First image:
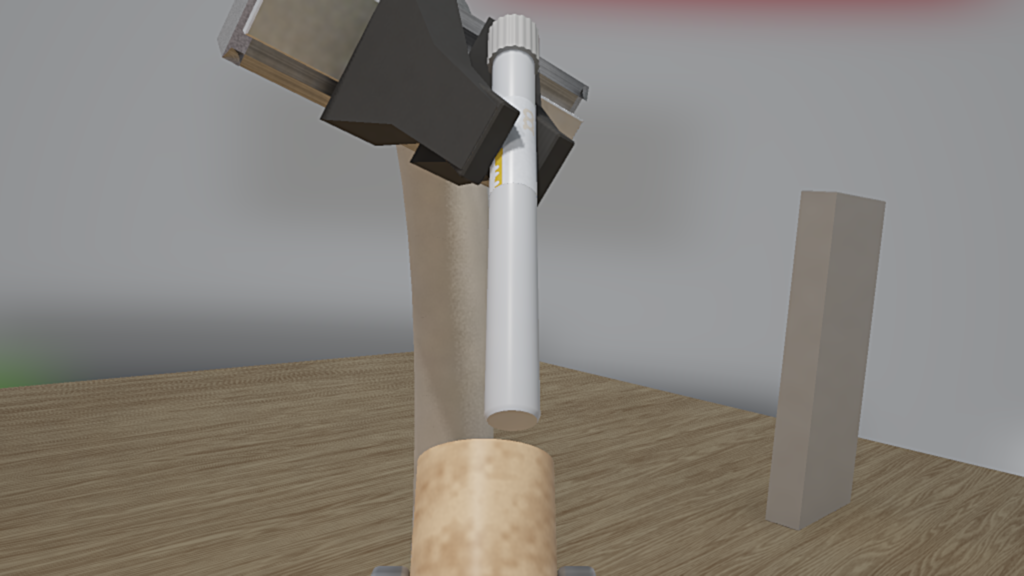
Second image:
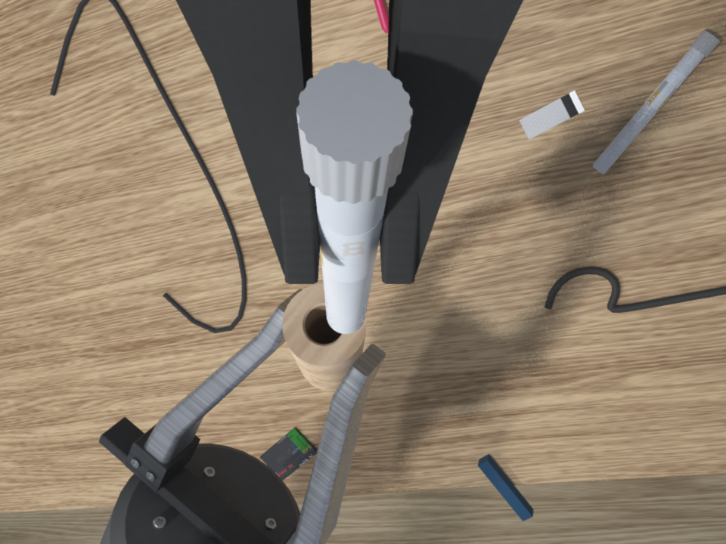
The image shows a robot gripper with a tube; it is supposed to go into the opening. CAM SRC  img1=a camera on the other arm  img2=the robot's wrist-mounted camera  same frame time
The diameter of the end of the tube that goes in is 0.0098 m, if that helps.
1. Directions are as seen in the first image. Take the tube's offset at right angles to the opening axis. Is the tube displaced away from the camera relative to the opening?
Yes

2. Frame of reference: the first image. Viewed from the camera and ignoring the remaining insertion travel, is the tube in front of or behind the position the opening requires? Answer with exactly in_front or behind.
behind

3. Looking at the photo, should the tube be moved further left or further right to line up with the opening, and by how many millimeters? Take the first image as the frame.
Further left, 4 mm

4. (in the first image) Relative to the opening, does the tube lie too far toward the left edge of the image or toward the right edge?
It lies too far toward the right edge.

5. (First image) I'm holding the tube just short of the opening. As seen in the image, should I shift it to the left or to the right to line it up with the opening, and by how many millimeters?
To the left, 4 mm
